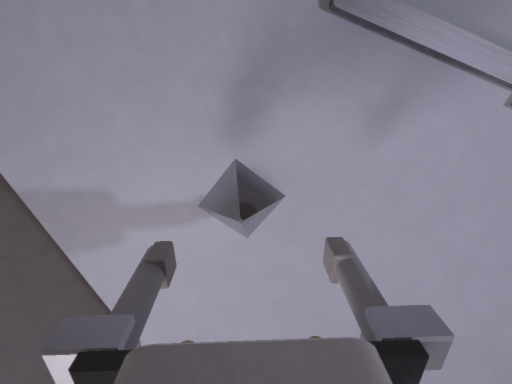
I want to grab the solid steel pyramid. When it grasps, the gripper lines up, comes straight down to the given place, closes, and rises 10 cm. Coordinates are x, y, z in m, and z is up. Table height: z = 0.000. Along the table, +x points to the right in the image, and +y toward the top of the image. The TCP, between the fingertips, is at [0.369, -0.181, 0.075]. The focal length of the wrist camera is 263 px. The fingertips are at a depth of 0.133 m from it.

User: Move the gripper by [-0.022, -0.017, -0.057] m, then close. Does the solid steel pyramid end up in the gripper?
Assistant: No.

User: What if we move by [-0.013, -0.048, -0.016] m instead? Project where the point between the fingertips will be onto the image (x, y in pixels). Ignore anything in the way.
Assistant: [230, 299]

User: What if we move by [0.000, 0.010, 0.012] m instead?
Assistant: [250, 248]

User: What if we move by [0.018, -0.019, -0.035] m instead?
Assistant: [277, 243]

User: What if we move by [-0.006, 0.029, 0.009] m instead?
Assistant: [235, 210]
